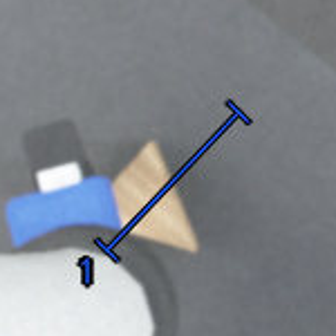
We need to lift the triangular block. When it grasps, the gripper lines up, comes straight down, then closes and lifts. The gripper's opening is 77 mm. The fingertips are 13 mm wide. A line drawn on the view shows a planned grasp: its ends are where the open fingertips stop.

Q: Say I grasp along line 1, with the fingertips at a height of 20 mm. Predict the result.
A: It's held firmly, and lifts cleanly.
